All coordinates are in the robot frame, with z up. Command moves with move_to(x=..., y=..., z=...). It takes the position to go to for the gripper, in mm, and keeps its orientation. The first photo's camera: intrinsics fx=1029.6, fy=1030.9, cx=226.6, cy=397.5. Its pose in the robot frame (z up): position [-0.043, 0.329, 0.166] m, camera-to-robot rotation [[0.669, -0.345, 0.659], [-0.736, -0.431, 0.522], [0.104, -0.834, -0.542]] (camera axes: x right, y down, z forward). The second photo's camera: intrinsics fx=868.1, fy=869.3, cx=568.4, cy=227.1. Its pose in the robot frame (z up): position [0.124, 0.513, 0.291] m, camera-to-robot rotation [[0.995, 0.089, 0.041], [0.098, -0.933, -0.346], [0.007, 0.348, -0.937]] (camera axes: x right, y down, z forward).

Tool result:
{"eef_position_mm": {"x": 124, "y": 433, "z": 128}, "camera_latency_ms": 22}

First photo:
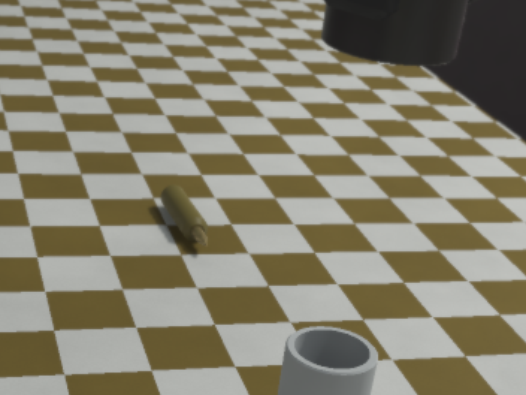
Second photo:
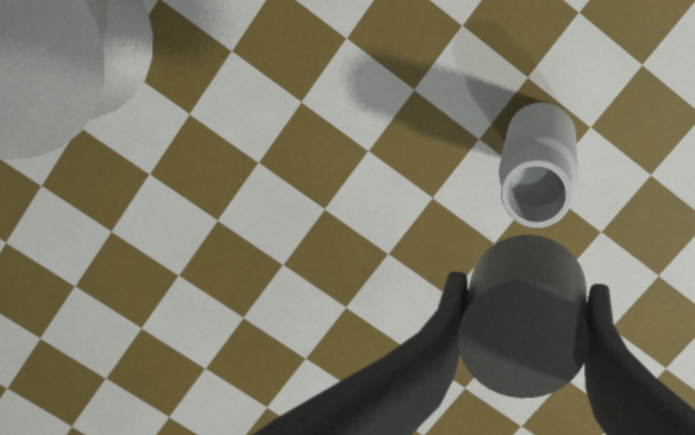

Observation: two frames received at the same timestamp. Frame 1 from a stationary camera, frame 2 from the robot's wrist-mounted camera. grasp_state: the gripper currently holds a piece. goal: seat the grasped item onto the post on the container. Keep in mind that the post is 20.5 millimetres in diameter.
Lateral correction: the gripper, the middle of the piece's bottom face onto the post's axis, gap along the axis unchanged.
move_to(x=124, y=433, z=128)

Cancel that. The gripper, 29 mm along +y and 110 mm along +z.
move_to(x=124, y=462, z=238)

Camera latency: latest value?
22 ms
